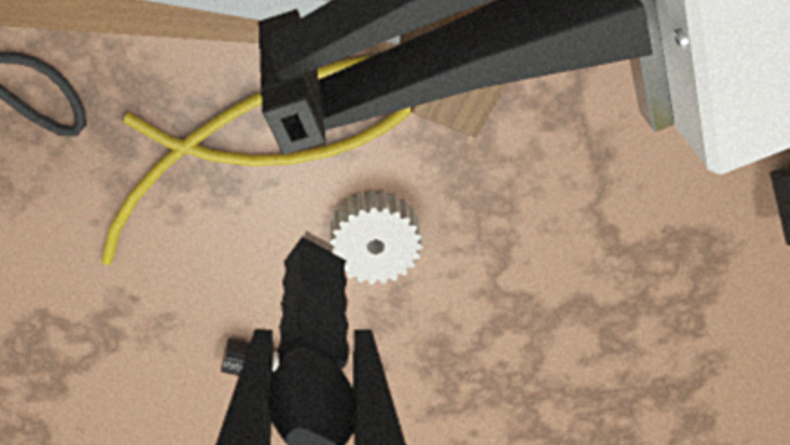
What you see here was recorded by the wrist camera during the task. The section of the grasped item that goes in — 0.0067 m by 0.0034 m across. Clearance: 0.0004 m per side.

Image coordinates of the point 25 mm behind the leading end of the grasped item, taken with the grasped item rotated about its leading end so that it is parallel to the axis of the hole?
[324, 341]

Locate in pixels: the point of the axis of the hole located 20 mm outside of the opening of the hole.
[299, 190]

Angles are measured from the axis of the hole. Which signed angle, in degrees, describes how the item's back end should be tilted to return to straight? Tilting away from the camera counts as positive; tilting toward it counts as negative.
+14°

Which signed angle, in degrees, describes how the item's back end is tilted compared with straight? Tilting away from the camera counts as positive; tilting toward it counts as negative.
-14°

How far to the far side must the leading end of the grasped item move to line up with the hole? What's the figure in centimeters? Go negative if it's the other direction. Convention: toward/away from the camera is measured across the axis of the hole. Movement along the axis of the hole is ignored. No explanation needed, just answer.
-0.98

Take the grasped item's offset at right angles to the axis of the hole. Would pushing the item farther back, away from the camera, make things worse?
Yes

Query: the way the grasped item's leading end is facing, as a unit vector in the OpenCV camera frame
[0.00, -0.42, 0.91]

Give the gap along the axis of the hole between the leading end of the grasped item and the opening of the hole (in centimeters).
2.60

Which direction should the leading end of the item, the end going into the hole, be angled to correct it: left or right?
left

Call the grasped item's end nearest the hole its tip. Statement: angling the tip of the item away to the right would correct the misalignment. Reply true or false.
false

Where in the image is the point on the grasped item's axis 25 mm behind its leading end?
[314, 317]

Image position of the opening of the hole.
[294, 128]

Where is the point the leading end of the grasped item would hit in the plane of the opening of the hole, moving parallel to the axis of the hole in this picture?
[307, 159]

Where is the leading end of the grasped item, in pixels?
[315, 243]

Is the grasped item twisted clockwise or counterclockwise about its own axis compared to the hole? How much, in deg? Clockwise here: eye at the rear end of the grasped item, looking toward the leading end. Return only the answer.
39 deg counterclockwise

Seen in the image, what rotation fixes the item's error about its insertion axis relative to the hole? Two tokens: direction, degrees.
clockwise 39

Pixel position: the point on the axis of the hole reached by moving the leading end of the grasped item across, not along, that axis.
[301, 210]

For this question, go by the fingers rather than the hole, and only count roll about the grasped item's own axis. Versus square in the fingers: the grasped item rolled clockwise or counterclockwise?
Clockwise

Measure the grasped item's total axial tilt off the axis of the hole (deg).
15
